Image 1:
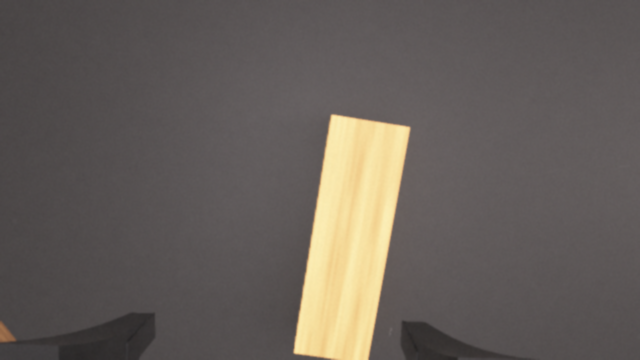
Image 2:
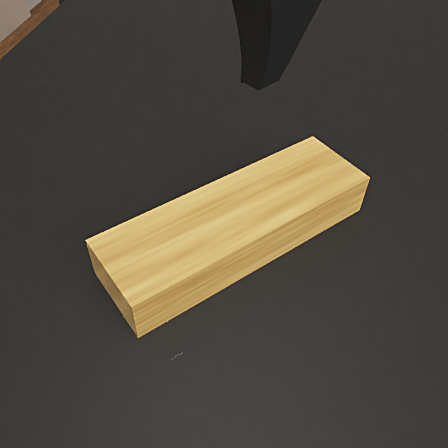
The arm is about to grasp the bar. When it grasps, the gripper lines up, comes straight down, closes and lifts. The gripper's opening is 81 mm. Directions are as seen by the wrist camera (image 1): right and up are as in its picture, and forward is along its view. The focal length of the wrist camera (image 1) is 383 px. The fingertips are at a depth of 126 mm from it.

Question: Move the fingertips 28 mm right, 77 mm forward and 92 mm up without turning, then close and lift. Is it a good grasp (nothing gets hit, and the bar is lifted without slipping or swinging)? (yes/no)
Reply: no

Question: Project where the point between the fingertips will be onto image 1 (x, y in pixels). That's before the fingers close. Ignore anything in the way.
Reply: (346, 98)

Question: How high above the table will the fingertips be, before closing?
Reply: 5 mm
